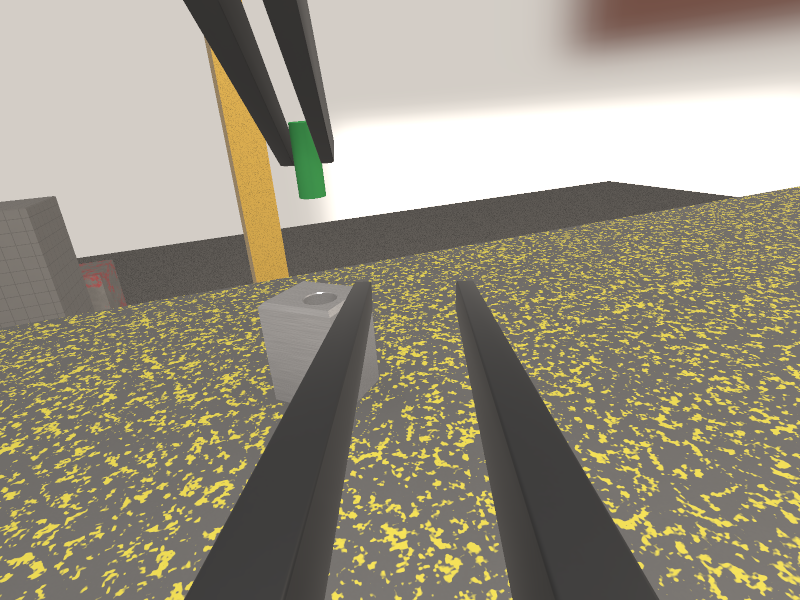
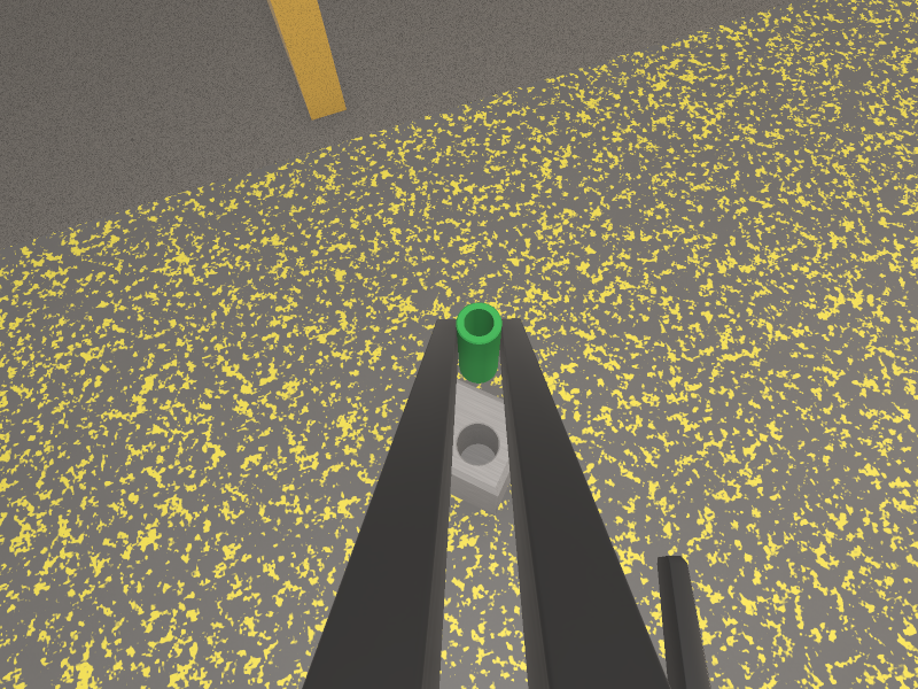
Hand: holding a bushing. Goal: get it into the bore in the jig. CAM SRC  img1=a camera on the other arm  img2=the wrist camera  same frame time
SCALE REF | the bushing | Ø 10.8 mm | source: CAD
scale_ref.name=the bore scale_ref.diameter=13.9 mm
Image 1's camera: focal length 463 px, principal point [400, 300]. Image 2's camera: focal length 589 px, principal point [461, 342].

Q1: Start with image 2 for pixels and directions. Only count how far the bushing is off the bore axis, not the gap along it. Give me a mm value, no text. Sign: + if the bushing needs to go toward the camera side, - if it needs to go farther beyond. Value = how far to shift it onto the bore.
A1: 12.2

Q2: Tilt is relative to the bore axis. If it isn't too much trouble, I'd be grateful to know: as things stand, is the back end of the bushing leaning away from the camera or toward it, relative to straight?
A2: Toward

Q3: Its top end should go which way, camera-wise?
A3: Away from the camera.

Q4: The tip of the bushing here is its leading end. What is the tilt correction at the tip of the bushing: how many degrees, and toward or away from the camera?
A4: 2° toward the camera
